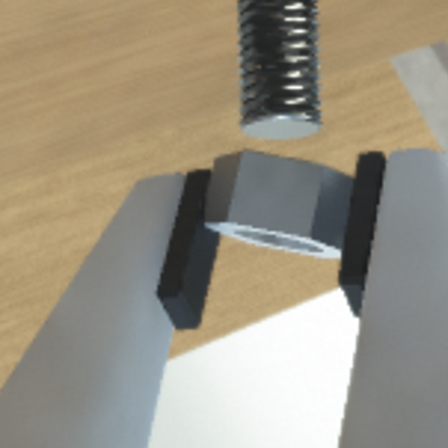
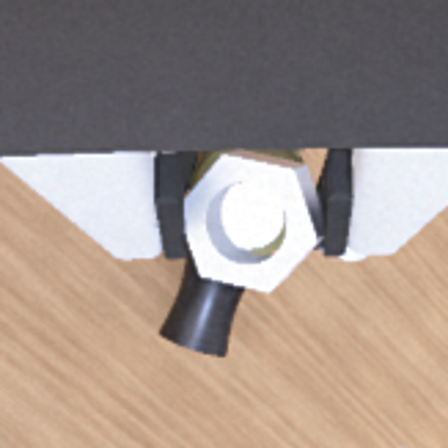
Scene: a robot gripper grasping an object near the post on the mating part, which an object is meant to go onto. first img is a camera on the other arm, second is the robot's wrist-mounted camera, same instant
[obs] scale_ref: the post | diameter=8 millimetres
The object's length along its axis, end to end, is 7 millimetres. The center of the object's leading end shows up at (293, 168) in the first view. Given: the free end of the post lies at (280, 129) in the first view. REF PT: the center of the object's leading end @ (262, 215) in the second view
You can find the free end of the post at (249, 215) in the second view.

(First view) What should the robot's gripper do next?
Swing the object's back end 14° right and 4° towards the camera, pivoting on its leading end. Shift the object 1 mm left and 1 mm away from the camera. Then slide it straight on.
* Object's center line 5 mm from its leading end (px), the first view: (281, 221)
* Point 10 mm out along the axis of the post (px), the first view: (283, 235)
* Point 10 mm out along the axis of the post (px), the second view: (249, 229)
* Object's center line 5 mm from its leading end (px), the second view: (250, 221)
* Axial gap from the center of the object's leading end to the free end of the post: 4 mm
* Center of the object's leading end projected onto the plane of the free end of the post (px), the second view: (261, 209)
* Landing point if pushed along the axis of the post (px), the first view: (292, 126)
